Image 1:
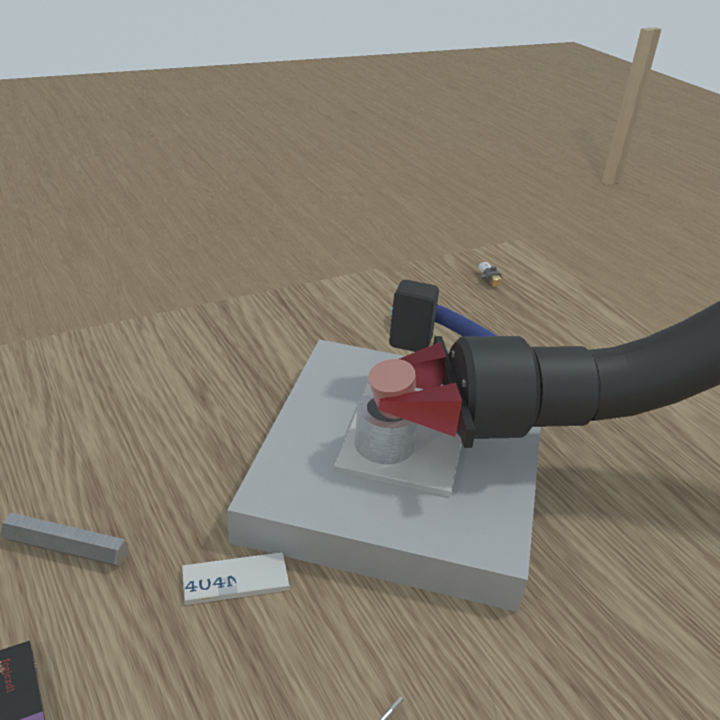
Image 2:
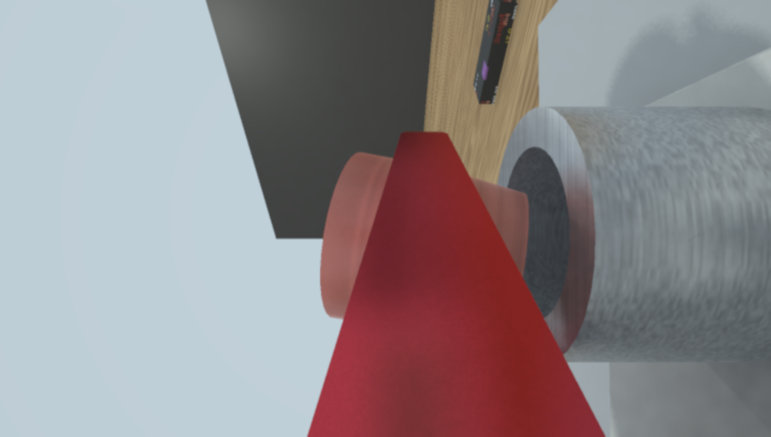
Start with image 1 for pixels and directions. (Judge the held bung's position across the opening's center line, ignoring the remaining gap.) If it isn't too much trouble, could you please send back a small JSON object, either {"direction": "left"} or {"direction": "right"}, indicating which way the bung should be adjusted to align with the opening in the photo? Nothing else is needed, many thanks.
{"direction": "left"}
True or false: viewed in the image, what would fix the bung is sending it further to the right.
False
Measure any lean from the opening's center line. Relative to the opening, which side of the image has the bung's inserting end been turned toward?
Right
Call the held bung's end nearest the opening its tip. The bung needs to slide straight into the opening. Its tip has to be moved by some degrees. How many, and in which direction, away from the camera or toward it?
10 degrees, toward the camera.
